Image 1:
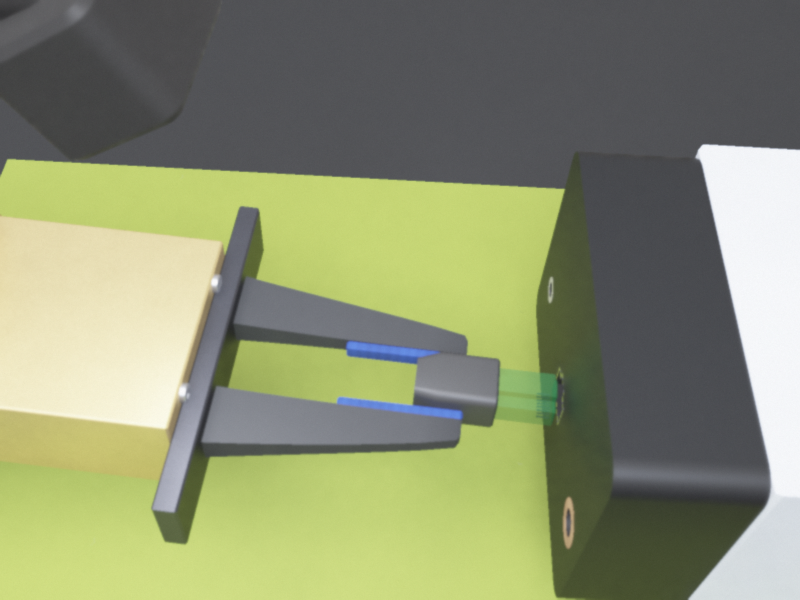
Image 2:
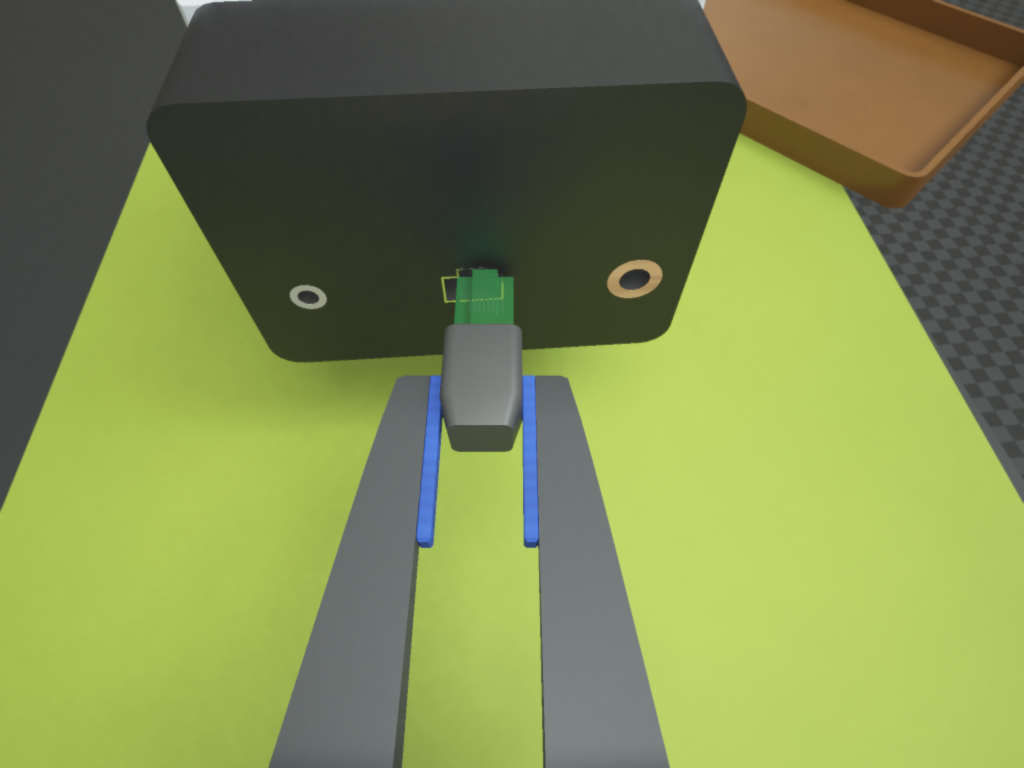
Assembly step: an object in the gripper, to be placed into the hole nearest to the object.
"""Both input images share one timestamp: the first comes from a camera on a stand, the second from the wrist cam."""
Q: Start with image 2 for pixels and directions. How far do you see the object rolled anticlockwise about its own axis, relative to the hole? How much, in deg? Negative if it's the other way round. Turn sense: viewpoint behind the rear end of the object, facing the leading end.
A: 0

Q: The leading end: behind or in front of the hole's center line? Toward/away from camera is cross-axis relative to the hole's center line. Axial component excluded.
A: In front

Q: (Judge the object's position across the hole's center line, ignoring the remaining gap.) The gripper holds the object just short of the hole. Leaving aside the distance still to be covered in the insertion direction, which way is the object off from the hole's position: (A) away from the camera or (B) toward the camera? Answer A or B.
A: B

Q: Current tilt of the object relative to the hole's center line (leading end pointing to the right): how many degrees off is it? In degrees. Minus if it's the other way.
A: 4

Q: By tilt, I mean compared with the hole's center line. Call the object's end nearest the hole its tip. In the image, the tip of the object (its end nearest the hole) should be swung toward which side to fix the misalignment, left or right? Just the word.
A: left

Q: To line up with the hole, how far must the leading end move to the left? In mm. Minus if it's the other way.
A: 2.7

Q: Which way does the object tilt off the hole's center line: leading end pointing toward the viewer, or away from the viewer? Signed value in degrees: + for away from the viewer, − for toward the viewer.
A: 0
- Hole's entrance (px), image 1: (558, 396)
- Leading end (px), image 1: (553, 400)
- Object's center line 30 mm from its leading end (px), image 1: (438, 386)
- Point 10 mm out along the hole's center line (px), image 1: (521, 394)
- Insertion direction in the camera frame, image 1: [1.00, 0.06, 0.01]
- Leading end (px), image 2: (485, 286)
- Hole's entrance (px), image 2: (473, 288)
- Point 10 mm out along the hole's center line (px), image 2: (475, 324)
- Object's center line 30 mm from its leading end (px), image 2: (482, 408)
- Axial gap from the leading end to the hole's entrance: 1.9 mm
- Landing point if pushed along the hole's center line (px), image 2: (485, 280)
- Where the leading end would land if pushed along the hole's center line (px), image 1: (561, 400)

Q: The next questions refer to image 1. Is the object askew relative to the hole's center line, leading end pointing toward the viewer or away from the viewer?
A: Toward

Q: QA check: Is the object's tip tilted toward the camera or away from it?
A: The tip is tilted 2° toward the camera.
